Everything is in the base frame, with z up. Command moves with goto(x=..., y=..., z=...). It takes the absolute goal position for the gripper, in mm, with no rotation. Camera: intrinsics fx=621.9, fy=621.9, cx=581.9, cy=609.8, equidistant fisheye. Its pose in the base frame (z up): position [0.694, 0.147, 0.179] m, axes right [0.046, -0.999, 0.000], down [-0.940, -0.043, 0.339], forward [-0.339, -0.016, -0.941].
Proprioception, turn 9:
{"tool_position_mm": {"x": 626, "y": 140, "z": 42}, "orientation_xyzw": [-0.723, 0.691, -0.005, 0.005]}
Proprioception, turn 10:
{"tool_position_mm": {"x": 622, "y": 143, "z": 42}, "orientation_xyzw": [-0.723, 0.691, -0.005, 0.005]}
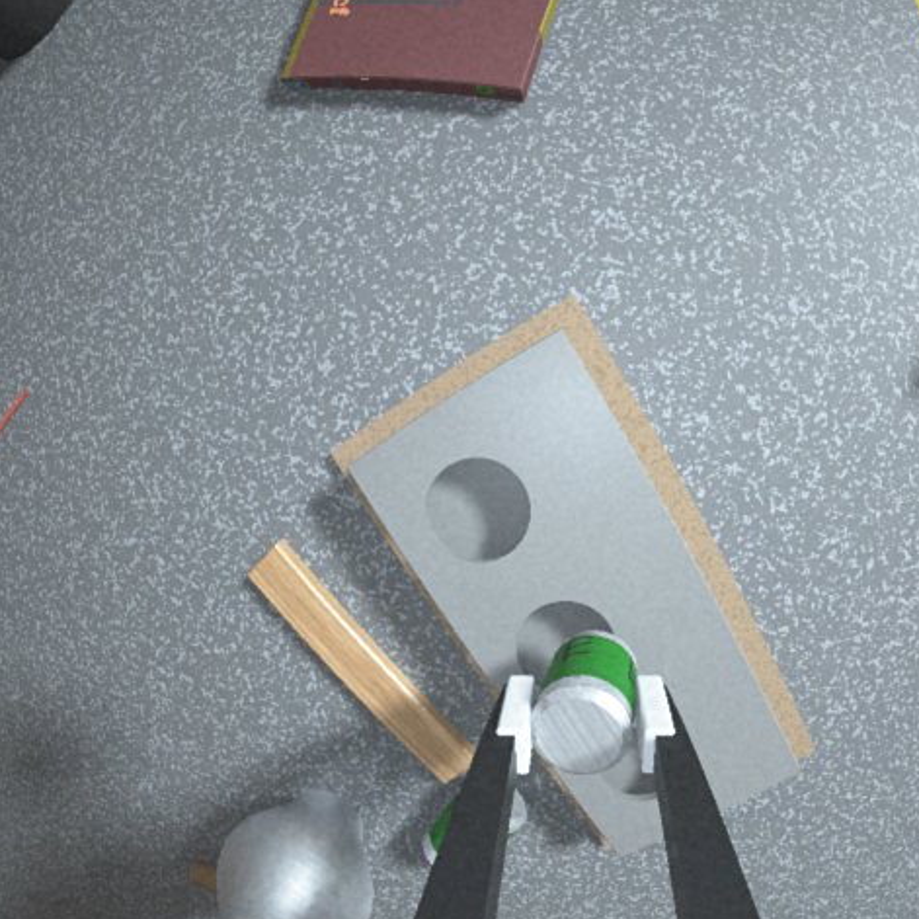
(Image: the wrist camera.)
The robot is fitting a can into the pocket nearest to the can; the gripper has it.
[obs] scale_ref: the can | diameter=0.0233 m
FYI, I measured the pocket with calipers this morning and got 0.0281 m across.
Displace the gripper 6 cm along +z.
goto(x=622, y=143, z=102)
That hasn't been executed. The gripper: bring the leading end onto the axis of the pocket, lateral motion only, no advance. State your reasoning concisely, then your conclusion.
Now at {"x": 622, "y": 143, "z": 42}
Move by {"x": 3, "y": 8, "z": 0}
x: 622 + 3 = 625
y: 143 + 8 = 151
z: 42 + 0 = 42
Answer: goto(x=625, y=151, z=42)
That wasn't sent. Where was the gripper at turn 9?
{"x": 626, "y": 140, "z": 42}
